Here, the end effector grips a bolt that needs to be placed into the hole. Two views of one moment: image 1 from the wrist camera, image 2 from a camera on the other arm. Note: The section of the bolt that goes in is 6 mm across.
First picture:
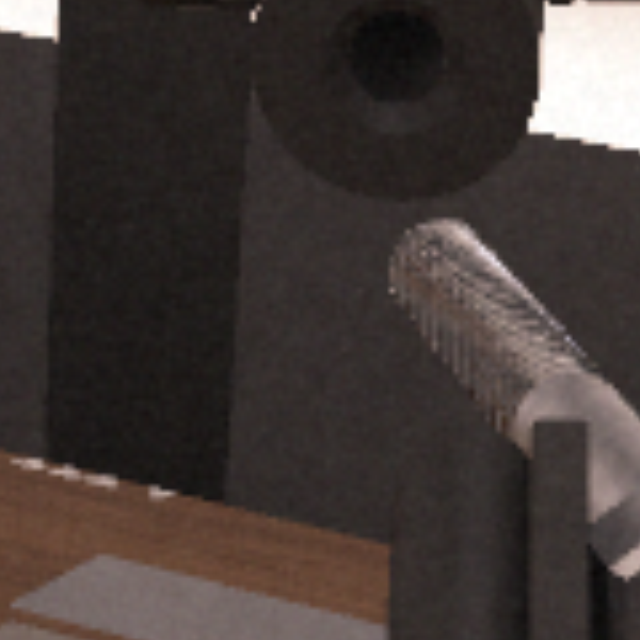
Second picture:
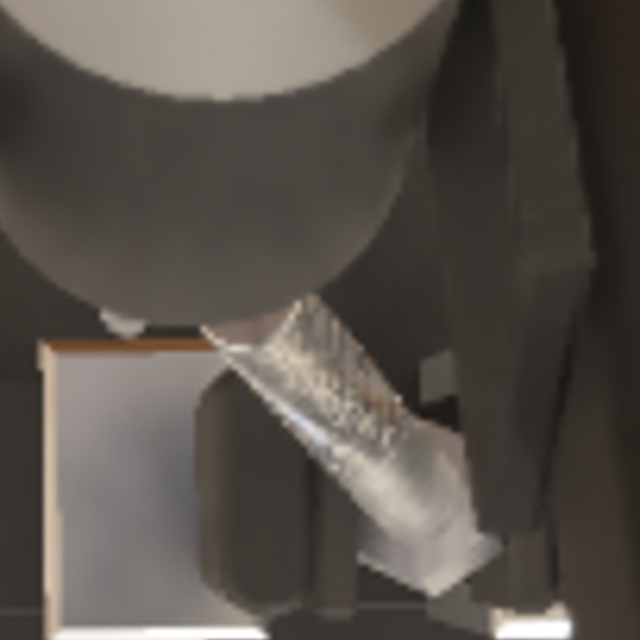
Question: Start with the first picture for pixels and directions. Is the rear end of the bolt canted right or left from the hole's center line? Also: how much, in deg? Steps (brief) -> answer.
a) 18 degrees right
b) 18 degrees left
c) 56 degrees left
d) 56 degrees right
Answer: Tip at [438, 268]
30 mm back along its center line: [627, 500]
If it were straight, that would be at [413, 570]
The difference has a component of 204.6 px right
At about 21.52 px/mm, that's 204.6 / 21.52 = 9.5 mm
Its rear end leans asin(9.5 / 30) = 18° that way, so its tip points left
Final answer: a
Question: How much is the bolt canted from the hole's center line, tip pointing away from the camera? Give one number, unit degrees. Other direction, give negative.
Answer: 8
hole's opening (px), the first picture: [396, 67]
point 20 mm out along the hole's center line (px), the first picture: [378, 206]
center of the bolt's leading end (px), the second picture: [245, 295]
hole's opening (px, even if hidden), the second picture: [188, 112]
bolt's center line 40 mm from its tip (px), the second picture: [429, 512]
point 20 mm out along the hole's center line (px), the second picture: [175, 253]
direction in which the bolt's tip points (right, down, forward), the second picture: [-0.34, -0.37, -0.87]
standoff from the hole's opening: 27.7 mm
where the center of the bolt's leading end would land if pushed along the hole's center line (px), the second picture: [279, 110]
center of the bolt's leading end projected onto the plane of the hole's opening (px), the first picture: [455, 67]
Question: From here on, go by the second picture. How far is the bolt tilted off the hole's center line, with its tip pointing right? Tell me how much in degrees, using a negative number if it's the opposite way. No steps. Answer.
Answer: -20
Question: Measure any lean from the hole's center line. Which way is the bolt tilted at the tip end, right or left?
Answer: Left
